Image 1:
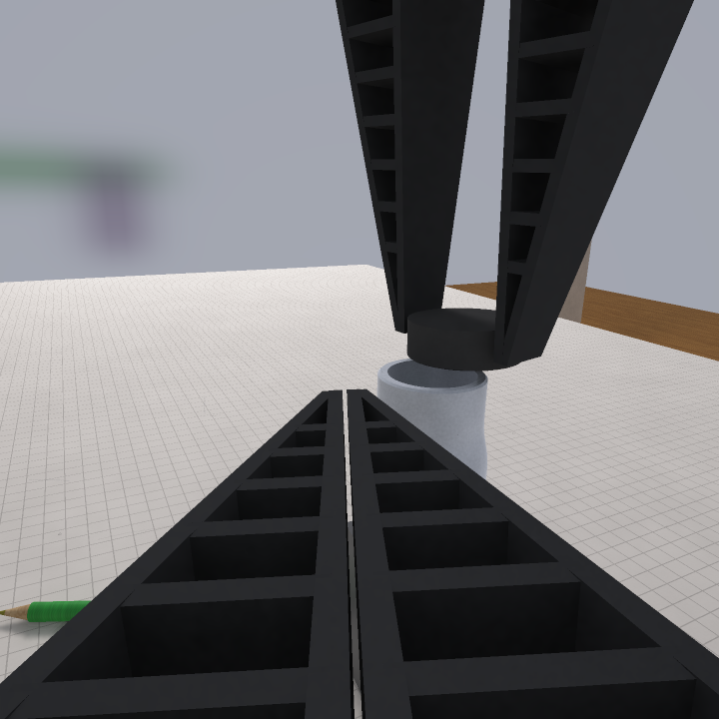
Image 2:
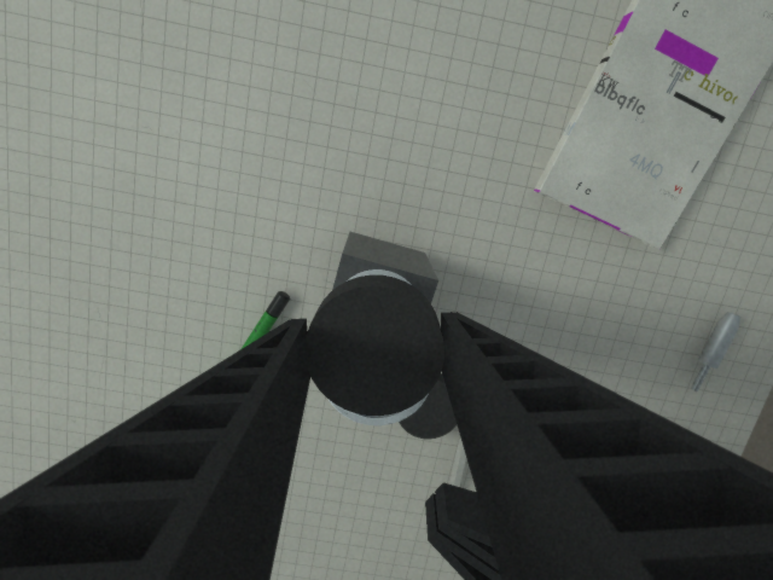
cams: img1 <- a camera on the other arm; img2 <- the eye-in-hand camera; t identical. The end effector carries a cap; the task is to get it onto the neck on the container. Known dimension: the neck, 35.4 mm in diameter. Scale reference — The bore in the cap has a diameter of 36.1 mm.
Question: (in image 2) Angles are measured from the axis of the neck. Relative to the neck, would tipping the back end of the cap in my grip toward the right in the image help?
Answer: Yes
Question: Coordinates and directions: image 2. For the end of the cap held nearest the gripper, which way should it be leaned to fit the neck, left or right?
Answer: right
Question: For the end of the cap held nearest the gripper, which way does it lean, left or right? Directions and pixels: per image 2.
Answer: left
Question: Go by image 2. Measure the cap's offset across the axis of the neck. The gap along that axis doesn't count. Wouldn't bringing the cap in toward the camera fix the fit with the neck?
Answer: No
